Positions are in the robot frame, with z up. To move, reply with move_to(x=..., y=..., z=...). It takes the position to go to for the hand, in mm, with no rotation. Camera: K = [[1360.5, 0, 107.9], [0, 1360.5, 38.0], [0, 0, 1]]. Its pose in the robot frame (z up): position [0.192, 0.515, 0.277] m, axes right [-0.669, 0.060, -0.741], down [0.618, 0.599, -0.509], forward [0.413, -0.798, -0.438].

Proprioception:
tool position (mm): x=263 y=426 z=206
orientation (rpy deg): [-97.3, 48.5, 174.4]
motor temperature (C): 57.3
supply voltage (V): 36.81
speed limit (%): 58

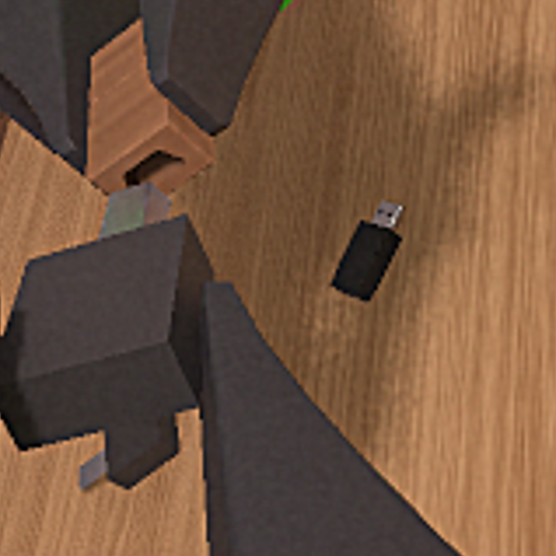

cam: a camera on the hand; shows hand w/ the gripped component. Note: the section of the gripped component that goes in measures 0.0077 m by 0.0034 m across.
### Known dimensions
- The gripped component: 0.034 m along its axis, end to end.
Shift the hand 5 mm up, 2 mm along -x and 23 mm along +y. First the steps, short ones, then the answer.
Now at x=263 y=426 z=206
Move by x=-2 y=23 z=5
x: 263 - 2 = 261
y: 426 + 23 = 449
z: 206 + 5 = 211
Final answer: move_to(x=261, y=449, z=211)
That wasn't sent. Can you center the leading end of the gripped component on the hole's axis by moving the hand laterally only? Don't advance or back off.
move_to(x=261, y=426, z=206)
